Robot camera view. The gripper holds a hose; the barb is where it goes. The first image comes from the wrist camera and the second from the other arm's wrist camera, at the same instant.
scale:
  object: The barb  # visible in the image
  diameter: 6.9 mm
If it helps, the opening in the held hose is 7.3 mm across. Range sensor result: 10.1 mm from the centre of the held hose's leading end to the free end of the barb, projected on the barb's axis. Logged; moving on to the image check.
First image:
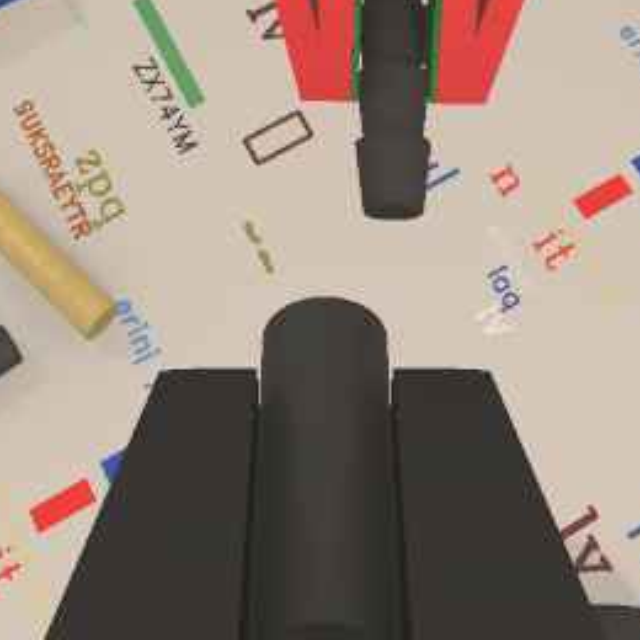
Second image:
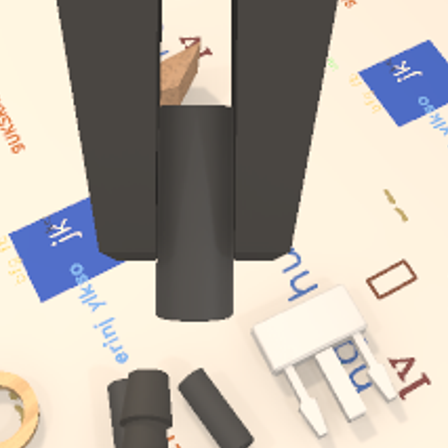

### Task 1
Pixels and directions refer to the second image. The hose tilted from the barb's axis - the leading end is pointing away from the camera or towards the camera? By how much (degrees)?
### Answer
away, 31°
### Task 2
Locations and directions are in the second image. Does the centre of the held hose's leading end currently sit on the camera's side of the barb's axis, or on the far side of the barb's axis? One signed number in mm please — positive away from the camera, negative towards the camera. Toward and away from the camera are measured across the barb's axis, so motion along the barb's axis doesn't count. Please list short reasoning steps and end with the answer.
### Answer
The second image: leading end at (194, 316), barb at (148, 375)
The first image: leading end at (324, 338), barb at (393, 212)
Let g be the gap along the axis, d the offset away from the second image's camera, and s the offset to the right in the second image
s ≈ 5.9 mm
In the second image it looks 8.1 mm out along the axis: 0.94 g - 0.33 d + 0.01 s = 8.1
In the first image it looks 10.8 mm out along the axis: 0.96 g + 0.28 d - 0.01 s = 10.8
Solving: g = 10.1 mm, d = 4.3 mm
Final answer: 4.3
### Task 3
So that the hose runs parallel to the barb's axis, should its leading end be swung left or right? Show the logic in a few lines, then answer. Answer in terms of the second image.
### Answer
Leading end at (194, 316)
20 mm back along its center line: (195, 172)
If it were straight, that would be at (197, 189)
The difference has a component of 3.6 px left
At about 6.77 px/mm, that's 3.6 / 6.77 = 0.5 mm
Its rear end leans asin(0.5 / 20) = 1° that way, so its leading end points right
Final answer: left
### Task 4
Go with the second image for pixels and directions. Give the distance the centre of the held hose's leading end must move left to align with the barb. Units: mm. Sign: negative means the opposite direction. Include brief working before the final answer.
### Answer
Leading end at (194, 316), barb at (148, 375)
Gap along the axis ≈ 10.1 mm
Pushed straight on, it lands at (192, 387)
Its miss has a component of 44.4 px right
Scale that way ≈ 7.5 px/mm
Offset = 44.4 / 7.5 = 5.9 mm
Final answer: 5.9
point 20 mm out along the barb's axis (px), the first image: (394, 454)
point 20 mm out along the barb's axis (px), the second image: (155, 236)
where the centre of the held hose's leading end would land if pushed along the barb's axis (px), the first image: (326, 224)
